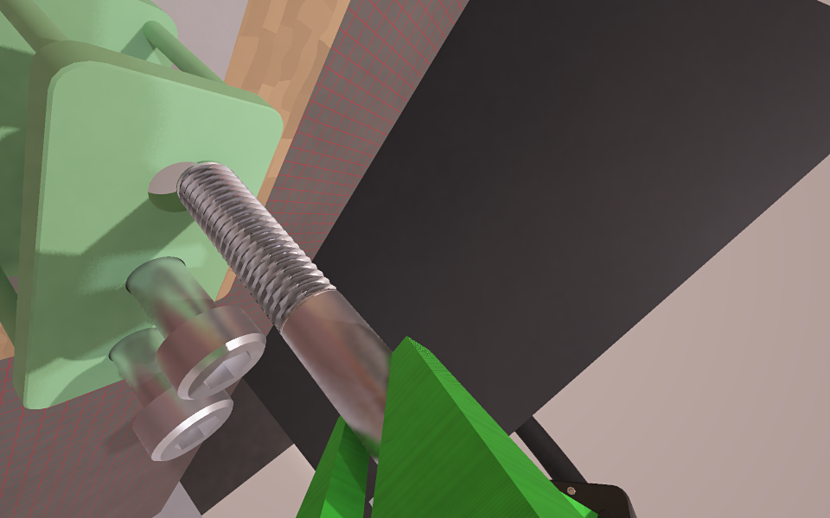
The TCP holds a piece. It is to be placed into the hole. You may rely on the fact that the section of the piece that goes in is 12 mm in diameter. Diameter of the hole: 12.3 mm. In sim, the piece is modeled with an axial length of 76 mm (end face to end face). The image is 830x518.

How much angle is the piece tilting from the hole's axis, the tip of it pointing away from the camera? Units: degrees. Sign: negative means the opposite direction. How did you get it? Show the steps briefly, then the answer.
If it were straight, the piece would be seen about 45° from end-on
It's seen about 40° from end-on
Its tail end leans 45 - 40 = 5° closer to the camera, so its tip points farther from the camera
Answer: 5
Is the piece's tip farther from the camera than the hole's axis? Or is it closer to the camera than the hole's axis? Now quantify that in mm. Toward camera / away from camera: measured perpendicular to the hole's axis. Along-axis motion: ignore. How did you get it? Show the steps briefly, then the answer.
Tip at [206, 184], hole at [183, 187]
Gap along the axis ≈ 0.7 mm
Pushed straight in, it lands at [205, 183]
Its miss has a component of 7.6 px farther from the camera
Scale that way ≈ 3.97 px/mm
Offset = 7.6 / 3.97 = 1.9 mm
Answer: 1.9 mm farther
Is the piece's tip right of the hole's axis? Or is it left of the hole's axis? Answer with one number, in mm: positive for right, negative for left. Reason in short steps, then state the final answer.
Tip at [206, 184], hole at [183, 187]
Gap along the axis ≈ 0.7 mm
Pushed straight in, it lands at [205, 183]
Its miss has a component of 19.8 px right
Scale that way ≈ 5.17 px/mm
Offset = 19.8 / 5.17 = 3.8 mm
Answer: 3.8
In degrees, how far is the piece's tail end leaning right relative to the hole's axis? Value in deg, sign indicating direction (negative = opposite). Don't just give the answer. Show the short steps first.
Tip at [206, 184]
50 mm back along its center line: [351, 362]
If it were straight, that would be at [366, 357]
The difference has a component of 15.0 px left
At about 6.37 px/mm, that's 15.0 / 6.37 = 2.4 mm
Its tail end leans asin(2.4 / 50) = 3° that way, so its tip points right
Answer: -3
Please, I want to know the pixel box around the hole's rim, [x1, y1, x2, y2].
[147, 161, 213, 212]
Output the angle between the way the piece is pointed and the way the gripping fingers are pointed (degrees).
56
